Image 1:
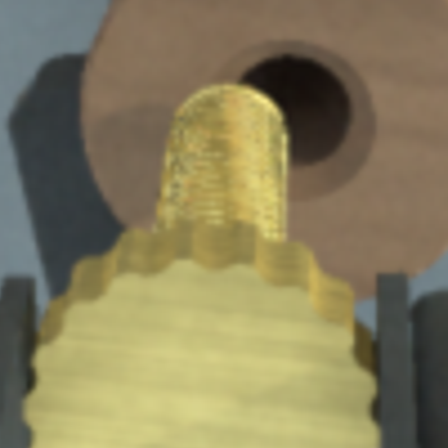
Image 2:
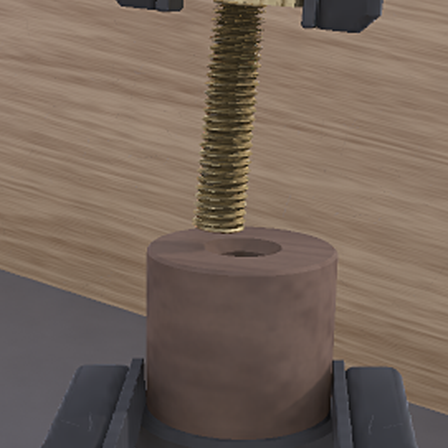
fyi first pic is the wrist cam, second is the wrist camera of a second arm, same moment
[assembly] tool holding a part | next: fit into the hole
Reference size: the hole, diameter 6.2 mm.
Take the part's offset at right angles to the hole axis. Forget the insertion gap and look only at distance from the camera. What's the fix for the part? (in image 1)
Move it toward the camera.
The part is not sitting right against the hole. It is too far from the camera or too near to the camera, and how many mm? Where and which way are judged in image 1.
Too far from the camera, by 0.8 mm.
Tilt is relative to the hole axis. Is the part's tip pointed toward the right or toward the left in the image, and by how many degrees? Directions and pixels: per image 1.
Toward the left, 4°
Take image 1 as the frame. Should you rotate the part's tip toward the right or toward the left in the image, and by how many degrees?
Toward the right, 4°
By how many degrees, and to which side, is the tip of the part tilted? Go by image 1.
4° to the left
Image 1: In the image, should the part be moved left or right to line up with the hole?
Right
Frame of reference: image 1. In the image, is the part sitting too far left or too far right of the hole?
Left
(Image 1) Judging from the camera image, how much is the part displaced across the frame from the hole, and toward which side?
2.7 mm toward the left
